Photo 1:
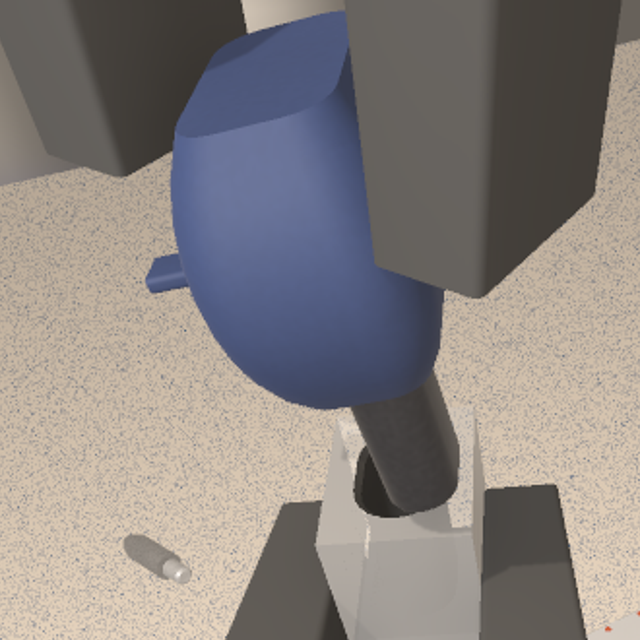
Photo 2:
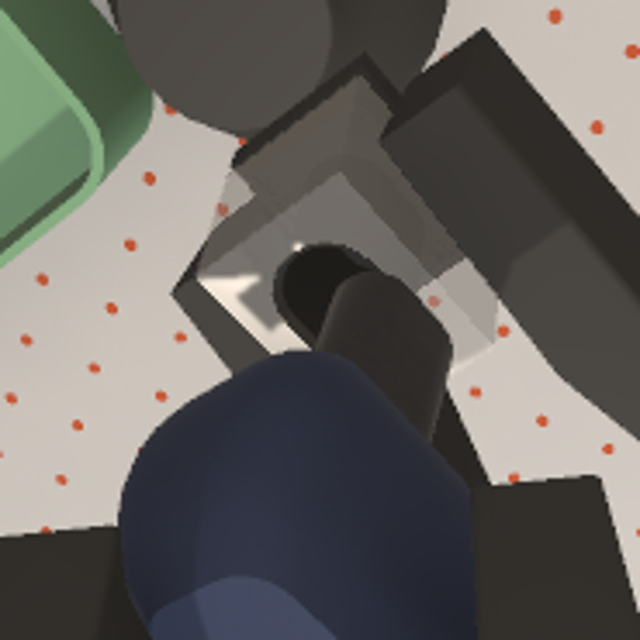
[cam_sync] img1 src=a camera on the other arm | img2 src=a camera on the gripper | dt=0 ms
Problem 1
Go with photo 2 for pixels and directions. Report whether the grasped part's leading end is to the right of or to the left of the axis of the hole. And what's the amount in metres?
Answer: Right, 0.0043 m
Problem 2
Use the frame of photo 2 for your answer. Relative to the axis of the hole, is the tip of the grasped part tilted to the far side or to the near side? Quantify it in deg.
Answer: Near side, 5°
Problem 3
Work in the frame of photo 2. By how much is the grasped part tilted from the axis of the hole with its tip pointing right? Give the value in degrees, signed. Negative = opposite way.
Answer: 5
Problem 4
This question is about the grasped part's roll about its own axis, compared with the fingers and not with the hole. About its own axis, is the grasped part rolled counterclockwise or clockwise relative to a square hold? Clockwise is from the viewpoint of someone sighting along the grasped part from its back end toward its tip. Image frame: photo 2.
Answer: Counterclockwise
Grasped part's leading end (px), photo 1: (426,473)
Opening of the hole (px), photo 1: (399,471)
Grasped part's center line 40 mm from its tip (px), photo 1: (282,100)
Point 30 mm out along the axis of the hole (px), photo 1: (341,221)
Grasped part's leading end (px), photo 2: (394,325)
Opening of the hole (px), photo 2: (347,312)
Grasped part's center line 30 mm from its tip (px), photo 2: (322,560)
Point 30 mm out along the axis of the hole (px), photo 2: (308,523)
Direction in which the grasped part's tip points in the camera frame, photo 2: [0.15, -0.73, 0.66]
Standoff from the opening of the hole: 0.0018 m
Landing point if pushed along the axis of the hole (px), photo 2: (396,314)
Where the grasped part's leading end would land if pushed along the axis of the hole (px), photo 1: (428,485)
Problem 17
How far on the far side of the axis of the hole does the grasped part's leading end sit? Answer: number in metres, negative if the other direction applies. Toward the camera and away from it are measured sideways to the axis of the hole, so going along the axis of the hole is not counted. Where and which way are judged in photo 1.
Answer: -0.0033
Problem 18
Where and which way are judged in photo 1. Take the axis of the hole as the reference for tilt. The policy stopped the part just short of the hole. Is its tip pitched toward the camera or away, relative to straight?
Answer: Its tip is pitched toward the camera.
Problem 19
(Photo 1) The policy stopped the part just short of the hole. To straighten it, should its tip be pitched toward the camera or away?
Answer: Its tip should be pitched away from the camera.
